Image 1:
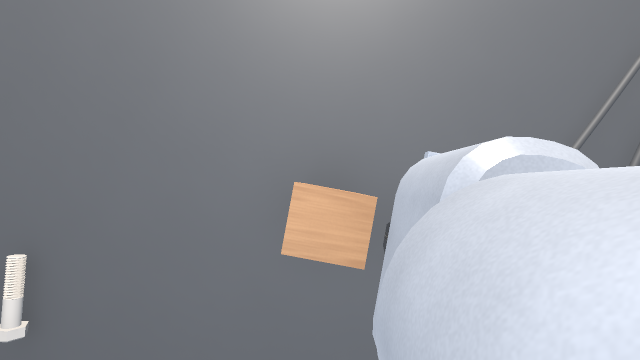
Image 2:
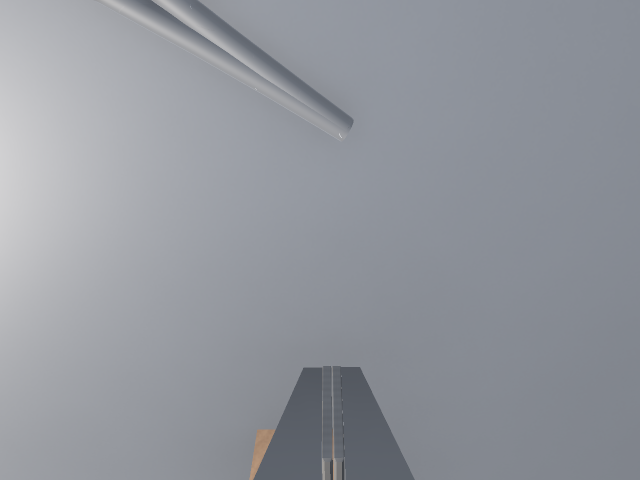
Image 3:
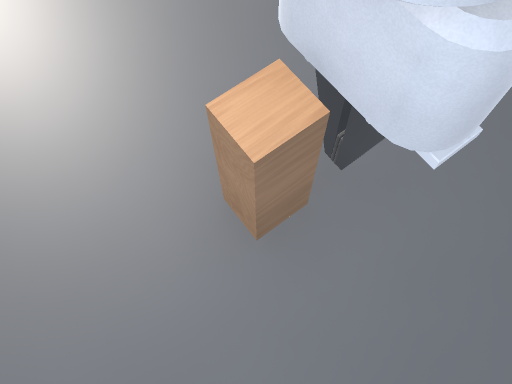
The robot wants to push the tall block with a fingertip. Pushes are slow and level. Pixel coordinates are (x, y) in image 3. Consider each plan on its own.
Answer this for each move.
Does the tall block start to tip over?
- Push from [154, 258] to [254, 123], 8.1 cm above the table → Yes
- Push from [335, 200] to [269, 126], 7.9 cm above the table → Yes
